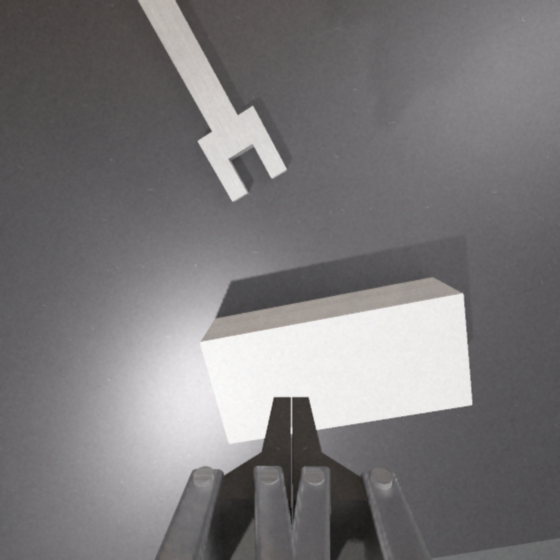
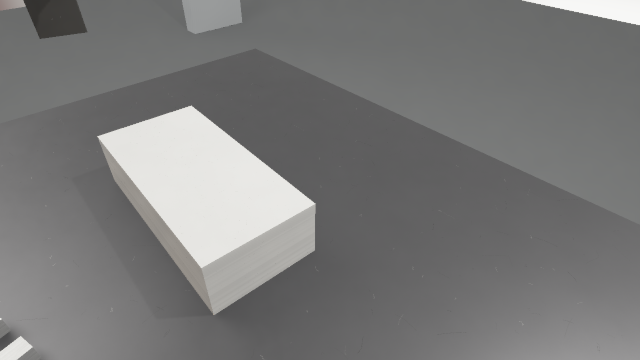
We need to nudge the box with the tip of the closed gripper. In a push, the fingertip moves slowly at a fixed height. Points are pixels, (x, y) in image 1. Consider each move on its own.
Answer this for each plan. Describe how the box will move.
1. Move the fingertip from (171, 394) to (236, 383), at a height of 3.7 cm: It slides along with almost no turn.
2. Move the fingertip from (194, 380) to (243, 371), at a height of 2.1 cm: It slides along with almost no turn.
